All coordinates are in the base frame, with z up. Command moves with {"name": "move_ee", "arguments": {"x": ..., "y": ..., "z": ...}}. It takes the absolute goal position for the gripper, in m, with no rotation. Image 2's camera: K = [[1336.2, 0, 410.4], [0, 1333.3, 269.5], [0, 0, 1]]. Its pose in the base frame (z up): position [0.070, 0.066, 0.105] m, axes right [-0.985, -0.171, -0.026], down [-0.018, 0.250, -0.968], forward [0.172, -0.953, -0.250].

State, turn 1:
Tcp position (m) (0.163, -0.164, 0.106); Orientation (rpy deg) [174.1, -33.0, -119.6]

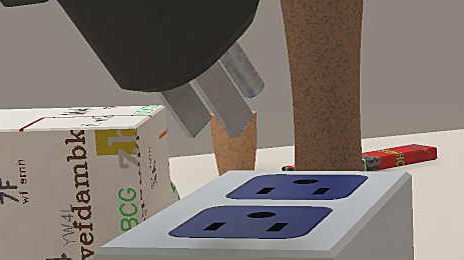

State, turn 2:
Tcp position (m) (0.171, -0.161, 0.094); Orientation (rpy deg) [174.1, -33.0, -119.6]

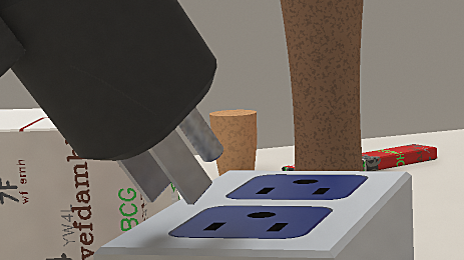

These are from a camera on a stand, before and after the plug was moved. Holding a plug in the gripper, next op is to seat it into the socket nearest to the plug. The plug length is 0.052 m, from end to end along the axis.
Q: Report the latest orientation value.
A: [174.1, -33.0, -119.6]
